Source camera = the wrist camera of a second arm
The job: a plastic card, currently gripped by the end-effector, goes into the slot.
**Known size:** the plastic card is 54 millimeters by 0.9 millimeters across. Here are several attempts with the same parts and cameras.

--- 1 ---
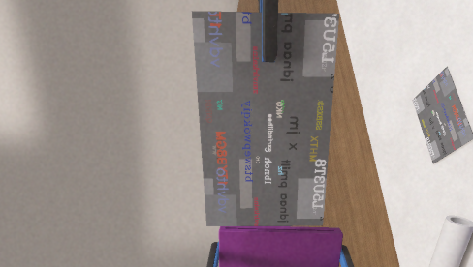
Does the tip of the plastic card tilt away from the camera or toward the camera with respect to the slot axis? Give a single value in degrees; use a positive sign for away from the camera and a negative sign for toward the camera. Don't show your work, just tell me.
+1

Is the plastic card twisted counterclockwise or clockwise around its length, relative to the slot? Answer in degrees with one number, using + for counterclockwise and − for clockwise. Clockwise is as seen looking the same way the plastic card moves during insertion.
0

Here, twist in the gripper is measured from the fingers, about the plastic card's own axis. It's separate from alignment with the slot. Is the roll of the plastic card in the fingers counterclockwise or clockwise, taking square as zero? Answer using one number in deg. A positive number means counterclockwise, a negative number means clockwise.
-11

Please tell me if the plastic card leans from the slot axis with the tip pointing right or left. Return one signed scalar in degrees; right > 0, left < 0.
+2

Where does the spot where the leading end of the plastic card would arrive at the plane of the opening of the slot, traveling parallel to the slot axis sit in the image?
[264, 235]

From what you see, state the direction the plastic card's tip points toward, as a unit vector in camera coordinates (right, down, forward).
[-0.01, 0.93, 0.35]

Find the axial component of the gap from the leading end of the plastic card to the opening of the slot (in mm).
5.1 mm

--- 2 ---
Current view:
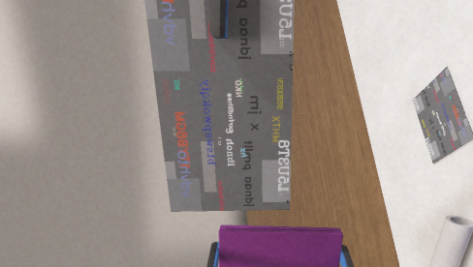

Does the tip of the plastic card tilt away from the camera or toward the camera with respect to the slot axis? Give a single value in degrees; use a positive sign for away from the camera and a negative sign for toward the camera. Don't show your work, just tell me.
0

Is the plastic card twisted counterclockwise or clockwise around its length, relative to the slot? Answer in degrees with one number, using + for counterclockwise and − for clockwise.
0

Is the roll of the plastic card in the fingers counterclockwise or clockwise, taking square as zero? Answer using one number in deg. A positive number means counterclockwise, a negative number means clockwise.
+30

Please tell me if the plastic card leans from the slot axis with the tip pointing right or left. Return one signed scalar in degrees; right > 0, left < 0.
+3

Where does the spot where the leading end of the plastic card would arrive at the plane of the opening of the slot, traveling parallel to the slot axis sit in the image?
[230, 234]

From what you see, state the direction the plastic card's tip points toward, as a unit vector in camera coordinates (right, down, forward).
[0.00, 0.94, 0.35]

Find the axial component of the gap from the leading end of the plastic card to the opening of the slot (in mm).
12.3 mm

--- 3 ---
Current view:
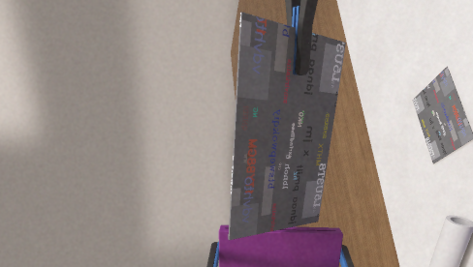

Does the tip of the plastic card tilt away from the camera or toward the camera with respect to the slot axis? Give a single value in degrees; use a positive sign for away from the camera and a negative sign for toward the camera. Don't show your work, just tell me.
-1

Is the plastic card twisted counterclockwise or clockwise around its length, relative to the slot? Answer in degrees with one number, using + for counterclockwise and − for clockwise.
+34

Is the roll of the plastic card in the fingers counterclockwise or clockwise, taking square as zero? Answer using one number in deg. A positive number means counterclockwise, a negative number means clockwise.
0

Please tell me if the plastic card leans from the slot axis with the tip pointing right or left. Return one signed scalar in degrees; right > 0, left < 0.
-3

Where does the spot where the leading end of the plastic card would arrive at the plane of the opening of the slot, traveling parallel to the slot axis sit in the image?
[277, 232]

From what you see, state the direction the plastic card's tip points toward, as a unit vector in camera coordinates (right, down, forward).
[-0.09, 0.94, 0.32]

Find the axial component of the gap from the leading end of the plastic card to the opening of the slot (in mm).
1.6 mm

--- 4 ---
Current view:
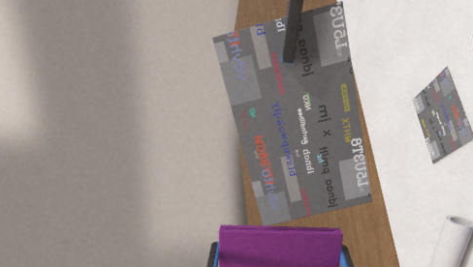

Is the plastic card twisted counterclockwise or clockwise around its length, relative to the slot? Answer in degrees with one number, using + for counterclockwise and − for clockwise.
-2

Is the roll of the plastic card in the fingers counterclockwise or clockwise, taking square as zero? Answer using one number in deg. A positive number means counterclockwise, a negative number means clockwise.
0

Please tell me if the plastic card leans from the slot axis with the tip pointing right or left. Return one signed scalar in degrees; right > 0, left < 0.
+16

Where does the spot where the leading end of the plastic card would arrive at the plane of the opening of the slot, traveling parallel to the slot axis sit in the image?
[315, 230]

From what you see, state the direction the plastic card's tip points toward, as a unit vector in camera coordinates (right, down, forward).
[0.24, 0.92, 0.30]

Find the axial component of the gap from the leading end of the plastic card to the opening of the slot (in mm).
8.8 mm

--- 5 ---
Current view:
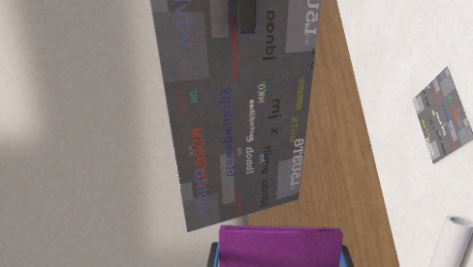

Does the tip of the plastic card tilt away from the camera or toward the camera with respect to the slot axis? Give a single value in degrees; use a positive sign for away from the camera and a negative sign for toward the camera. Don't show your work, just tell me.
+16

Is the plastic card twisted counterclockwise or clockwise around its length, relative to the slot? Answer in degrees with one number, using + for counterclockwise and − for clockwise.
+28

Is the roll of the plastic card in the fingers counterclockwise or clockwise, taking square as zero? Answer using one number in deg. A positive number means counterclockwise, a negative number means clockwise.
+28

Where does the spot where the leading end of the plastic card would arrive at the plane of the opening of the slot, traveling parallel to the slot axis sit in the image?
[246, 239]

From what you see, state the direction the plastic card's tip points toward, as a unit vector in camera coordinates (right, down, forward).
[-0.04, 0.81, 0.59]

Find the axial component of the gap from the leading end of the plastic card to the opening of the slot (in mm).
12.4 mm

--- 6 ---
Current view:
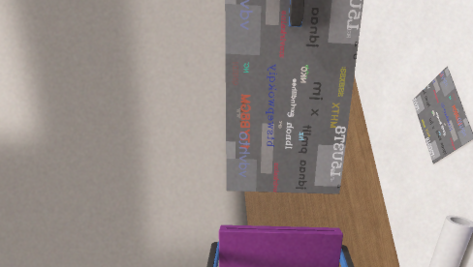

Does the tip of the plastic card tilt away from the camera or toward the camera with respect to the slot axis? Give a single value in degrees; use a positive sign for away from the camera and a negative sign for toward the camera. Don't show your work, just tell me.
0

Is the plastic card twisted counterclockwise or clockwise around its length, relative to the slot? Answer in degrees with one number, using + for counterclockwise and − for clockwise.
0

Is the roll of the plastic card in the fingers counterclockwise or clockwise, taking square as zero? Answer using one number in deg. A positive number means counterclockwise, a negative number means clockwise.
0

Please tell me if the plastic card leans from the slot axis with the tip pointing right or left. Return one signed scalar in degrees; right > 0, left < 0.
0

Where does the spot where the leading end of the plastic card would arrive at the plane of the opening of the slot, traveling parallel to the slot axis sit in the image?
[281, 229]

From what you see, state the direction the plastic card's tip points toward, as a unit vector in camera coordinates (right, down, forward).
[-0.04, 0.94, 0.34]

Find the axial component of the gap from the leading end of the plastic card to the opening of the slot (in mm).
19.3 mm

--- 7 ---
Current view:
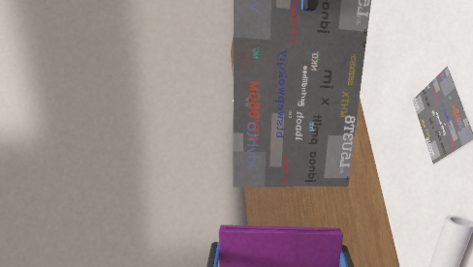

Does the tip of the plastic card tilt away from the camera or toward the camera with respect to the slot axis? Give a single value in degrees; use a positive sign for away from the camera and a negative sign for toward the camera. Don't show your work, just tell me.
-2

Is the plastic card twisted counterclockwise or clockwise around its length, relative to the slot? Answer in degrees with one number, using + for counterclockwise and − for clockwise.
+9

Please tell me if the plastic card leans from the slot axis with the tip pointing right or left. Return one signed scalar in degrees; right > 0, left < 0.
0

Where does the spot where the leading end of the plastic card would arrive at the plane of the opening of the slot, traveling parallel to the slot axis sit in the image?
[289, 234]

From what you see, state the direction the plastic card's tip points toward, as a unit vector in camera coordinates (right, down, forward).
[-0.04, 0.95, 0.31]

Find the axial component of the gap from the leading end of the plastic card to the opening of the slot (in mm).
24.0 mm

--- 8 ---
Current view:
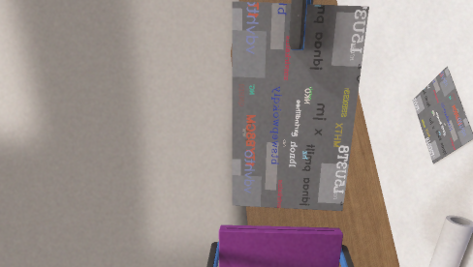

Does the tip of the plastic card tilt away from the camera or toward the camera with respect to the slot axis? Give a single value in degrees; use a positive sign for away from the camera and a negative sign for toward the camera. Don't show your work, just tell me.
0

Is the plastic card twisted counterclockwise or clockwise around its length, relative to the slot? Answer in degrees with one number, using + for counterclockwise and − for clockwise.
-4

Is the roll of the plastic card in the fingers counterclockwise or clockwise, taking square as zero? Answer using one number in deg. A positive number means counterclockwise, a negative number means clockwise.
+23

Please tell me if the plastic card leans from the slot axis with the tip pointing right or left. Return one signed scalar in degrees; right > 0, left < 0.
0

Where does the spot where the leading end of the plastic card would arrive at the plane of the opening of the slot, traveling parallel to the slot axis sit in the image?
[285, 228]

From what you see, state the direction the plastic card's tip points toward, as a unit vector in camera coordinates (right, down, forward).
[-0.04, 0.94, 0.34]

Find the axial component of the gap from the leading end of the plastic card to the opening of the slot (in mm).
10.9 mm
